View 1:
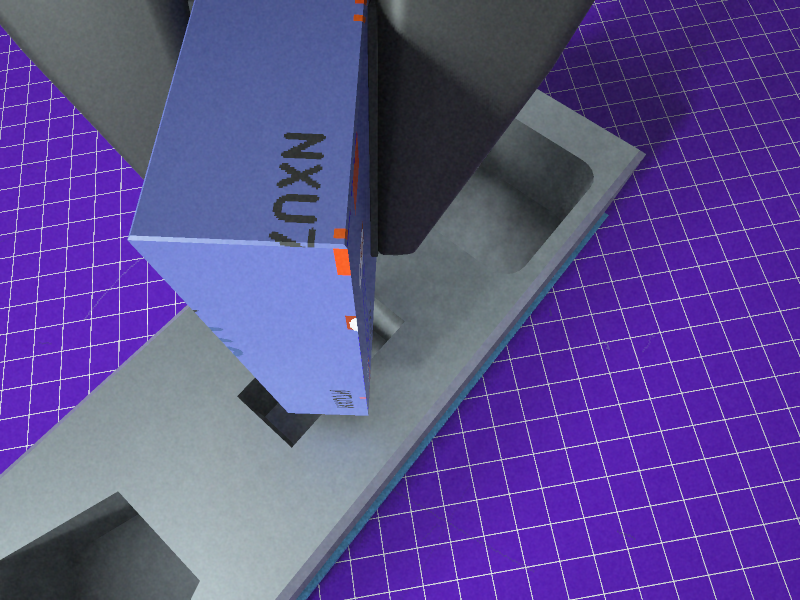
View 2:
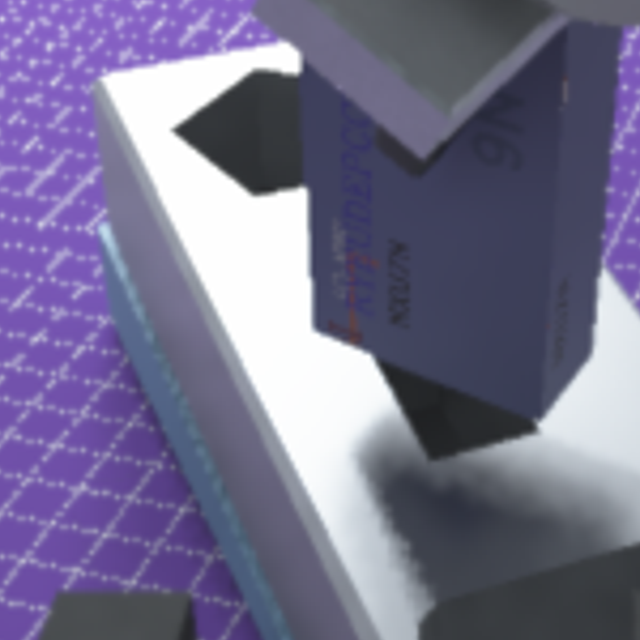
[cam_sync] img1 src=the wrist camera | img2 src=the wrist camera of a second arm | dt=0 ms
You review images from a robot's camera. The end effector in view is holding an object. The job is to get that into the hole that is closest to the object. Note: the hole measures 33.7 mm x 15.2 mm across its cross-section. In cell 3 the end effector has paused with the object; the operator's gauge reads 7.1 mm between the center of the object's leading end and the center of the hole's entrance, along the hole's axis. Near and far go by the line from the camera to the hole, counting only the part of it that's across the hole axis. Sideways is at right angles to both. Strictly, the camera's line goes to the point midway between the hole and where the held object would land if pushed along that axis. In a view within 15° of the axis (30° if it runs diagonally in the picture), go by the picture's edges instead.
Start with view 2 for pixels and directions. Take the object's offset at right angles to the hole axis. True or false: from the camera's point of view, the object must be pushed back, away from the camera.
True
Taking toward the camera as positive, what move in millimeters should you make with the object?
-4 mm
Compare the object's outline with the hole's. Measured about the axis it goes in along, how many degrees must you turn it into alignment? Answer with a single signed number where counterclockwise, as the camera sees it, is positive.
-38.5 degrees
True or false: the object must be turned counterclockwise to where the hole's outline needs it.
False
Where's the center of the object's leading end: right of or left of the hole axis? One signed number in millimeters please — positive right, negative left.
2
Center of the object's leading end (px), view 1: (335, 329)
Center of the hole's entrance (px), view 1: (323, 357)
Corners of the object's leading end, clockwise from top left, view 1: (306, 253), (376, 255), (368, 415), (288, 413)
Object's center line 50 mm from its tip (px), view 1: (294, 162)
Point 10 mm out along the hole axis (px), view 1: (316, 342)
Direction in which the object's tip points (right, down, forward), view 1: [-0.04, 0.39, 0.92]
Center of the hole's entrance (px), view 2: (436, 364)
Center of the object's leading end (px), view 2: (452, 344)
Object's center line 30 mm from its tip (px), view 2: (456, 150)
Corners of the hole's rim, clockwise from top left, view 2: (338, 301), (442, 277), (542, 432), (429, 462)
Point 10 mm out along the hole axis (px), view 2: (438, 305)
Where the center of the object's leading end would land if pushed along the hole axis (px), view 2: (450, 386)
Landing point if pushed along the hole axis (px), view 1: (339, 340)
